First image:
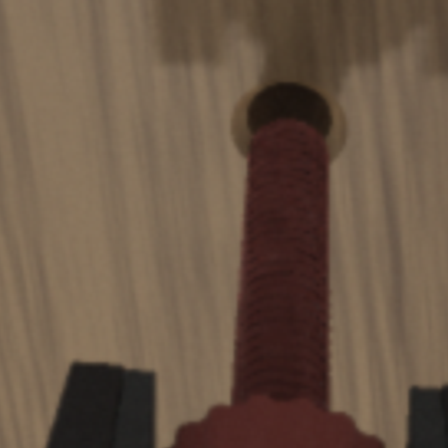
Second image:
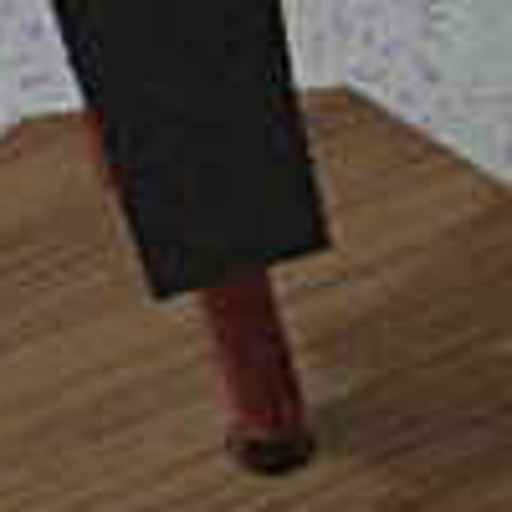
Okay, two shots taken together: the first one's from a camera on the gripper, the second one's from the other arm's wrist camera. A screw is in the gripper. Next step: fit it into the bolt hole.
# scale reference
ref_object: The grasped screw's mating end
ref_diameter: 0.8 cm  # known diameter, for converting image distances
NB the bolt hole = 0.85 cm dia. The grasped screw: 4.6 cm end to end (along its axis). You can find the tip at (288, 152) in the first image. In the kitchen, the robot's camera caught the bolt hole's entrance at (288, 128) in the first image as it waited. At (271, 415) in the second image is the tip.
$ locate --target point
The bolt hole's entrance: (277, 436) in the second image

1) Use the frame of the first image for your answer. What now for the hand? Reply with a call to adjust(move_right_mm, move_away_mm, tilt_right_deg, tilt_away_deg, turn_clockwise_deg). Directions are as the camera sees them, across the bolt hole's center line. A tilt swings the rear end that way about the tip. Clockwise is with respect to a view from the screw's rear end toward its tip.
adjust(0.0, 0.0, 0, 0, 0)

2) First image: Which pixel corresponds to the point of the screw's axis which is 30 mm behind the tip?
(280, 393)

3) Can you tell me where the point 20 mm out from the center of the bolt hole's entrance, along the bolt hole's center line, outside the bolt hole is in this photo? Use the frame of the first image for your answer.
(284, 272)

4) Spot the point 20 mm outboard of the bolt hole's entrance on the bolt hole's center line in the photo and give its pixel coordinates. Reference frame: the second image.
(240, 313)

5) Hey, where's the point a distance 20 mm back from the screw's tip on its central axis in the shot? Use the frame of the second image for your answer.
(233, 288)

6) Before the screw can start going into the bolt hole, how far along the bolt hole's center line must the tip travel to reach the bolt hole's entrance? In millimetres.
4 mm

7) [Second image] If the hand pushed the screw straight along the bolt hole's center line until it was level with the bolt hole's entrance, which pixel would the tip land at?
(277, 436)

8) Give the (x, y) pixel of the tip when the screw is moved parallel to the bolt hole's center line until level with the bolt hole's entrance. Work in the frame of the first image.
(288, 128)
